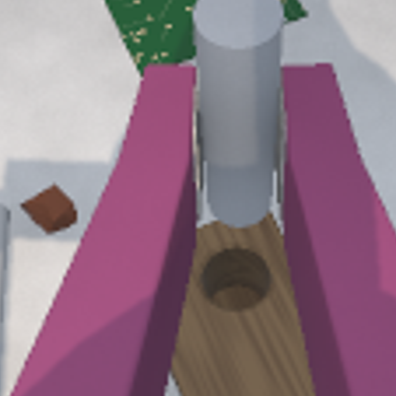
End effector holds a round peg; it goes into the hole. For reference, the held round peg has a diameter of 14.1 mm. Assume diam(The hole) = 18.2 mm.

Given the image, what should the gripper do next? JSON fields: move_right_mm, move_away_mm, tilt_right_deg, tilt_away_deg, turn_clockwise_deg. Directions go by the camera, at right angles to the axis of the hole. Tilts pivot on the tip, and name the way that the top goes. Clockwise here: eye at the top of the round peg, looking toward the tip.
{"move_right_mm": -1.0, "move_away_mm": -0.7, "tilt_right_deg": 0, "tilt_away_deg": 0, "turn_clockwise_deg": 0}
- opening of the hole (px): (236, 276)
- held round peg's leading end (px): (239, 198)
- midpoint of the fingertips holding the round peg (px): (239, 113)
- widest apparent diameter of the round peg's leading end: 65 px
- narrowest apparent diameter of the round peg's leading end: 56 px
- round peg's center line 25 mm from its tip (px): (239, 138)
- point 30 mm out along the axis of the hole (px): (235, 228)
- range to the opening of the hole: 21.4 cm
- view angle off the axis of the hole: 22°
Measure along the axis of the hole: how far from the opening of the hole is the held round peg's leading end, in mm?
Hard to tell at this size: probably 32 to 55 mm. A closer look would settle it.
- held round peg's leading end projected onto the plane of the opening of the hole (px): (240, 274)
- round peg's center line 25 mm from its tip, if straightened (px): (239, 137)
